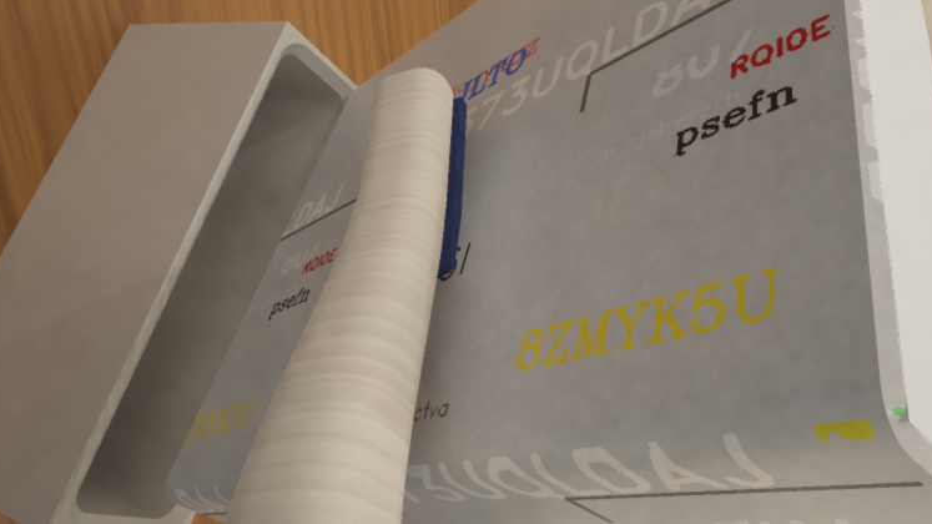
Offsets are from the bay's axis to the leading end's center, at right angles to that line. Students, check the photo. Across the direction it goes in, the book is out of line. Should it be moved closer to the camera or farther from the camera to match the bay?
Closer

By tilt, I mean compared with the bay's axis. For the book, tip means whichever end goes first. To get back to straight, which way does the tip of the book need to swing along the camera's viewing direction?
Toward the camera

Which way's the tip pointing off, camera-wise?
Away from the camera.

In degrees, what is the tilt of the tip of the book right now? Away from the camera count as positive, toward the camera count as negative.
+19°

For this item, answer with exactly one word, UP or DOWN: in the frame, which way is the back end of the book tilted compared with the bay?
UP

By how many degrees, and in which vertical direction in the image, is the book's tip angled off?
19° down

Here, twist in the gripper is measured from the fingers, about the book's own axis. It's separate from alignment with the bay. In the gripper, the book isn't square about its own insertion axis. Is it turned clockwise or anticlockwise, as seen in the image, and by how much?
clockwise, 3°

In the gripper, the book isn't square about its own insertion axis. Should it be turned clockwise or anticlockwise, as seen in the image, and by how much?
anticlockwise, 3°

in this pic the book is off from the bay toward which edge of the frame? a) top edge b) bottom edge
a

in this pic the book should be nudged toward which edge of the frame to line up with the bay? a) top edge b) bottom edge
b

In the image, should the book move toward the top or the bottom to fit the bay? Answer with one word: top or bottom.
bottom

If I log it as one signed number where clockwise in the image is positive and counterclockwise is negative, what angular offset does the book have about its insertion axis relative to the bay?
11°

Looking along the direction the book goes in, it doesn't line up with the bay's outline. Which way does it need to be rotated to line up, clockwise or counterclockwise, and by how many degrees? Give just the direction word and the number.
counterclockwise 11

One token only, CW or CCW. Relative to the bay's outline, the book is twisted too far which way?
CW
